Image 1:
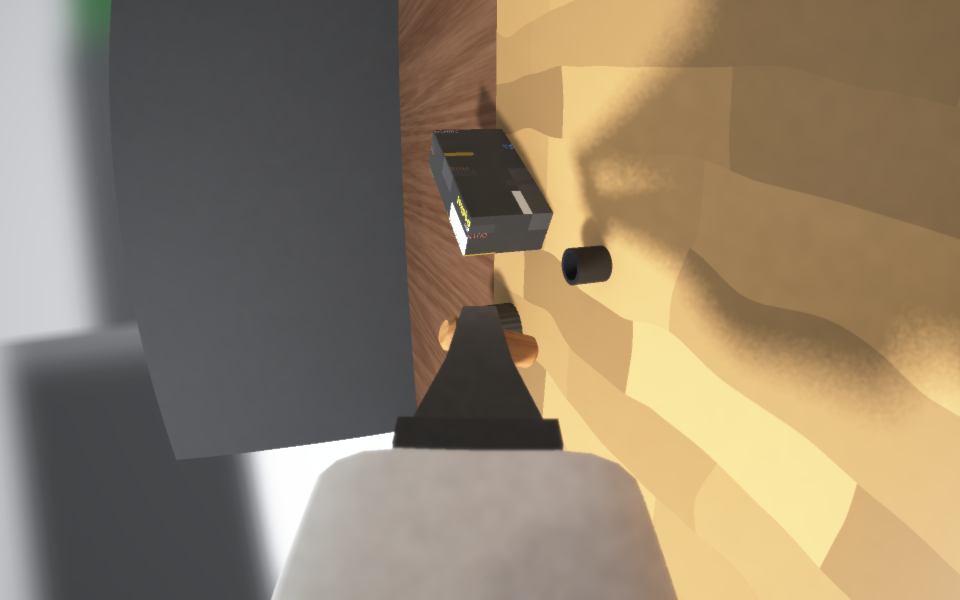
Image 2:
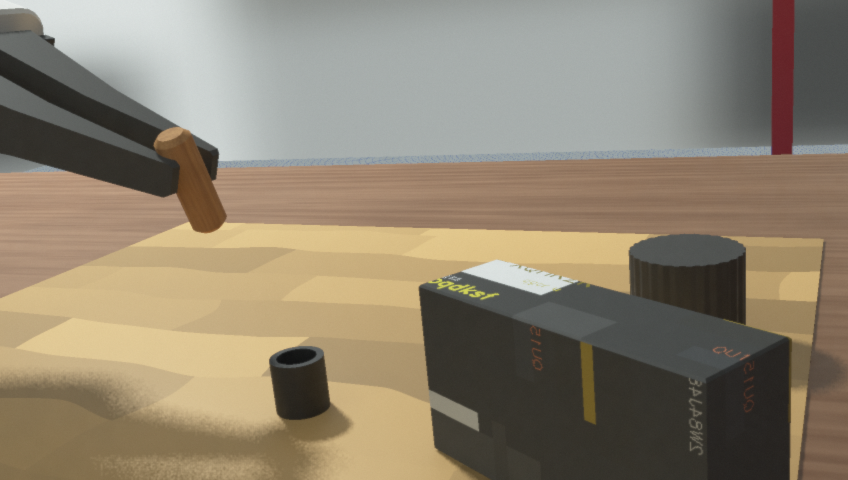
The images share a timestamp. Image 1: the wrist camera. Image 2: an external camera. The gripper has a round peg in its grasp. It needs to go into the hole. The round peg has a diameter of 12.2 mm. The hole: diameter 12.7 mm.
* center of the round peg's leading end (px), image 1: [532, 353]
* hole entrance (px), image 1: [570, 266]
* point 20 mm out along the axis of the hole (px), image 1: [530, 270]
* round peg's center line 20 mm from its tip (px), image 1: [485, 341]
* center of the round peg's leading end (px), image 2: [211, 225]
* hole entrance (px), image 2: [296, 356]
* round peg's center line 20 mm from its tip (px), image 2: [189, 176]
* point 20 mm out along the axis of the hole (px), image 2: [287, 296]
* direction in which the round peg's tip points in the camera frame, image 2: [0.22, 0.79, 0.57]
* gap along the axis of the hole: 36.4 mm
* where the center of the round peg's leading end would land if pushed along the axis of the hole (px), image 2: [227, 326]
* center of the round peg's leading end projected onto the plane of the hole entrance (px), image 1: [613, 338]
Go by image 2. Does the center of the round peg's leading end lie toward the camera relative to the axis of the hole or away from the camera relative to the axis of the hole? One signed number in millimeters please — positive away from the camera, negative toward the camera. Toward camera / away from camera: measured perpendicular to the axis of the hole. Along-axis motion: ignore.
38.8
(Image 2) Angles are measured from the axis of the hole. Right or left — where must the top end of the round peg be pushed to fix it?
It must be pushed to the right.
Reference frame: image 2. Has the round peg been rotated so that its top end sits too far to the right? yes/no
no
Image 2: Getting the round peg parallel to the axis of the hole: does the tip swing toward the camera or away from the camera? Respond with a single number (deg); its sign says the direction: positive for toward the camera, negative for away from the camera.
18
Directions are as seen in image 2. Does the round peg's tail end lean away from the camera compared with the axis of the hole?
no
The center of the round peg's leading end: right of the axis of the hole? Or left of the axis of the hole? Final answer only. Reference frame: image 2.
left
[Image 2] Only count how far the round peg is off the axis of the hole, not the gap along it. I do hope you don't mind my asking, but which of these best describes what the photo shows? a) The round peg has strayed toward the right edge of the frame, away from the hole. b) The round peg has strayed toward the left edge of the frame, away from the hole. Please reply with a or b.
b
